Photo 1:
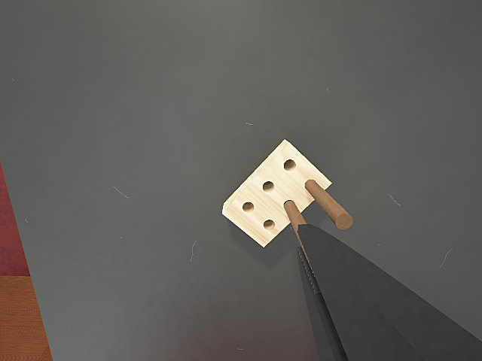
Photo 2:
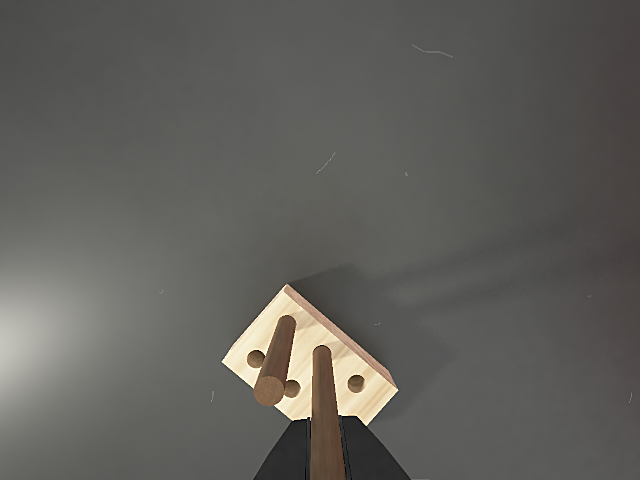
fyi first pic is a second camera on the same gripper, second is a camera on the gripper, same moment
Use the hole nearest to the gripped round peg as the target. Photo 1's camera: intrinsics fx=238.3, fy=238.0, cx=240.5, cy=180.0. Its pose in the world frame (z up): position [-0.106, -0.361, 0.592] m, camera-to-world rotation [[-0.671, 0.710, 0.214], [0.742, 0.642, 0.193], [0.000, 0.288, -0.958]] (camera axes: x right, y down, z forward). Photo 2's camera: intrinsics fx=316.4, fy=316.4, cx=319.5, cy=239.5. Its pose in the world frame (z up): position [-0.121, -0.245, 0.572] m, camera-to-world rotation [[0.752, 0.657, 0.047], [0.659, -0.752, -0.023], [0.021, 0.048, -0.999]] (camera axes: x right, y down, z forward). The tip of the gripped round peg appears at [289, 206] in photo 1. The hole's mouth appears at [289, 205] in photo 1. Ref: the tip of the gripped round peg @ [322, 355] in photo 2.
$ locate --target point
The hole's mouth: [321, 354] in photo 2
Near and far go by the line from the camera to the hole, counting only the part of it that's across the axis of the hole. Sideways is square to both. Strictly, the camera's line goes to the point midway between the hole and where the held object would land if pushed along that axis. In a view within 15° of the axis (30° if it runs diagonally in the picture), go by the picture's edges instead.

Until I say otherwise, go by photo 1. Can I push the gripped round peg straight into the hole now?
Yes. It's lined up and straight, so push it straight in.
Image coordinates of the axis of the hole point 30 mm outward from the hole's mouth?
[298, 224]
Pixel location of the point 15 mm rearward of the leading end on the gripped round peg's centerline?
[294, 214]
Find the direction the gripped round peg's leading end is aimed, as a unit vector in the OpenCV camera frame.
[0.00, -0.28, 0.96]
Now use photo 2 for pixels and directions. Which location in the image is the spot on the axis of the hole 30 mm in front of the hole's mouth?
[324, 387]
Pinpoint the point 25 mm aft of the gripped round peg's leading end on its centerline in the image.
[323, 382]
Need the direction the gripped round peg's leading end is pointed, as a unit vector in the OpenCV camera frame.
[-0.01, -0.05, 1.00]
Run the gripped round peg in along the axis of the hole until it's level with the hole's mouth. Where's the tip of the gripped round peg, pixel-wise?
[321, 354]
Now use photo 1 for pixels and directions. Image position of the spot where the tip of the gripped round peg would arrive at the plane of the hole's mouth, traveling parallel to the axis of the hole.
[289, 205]
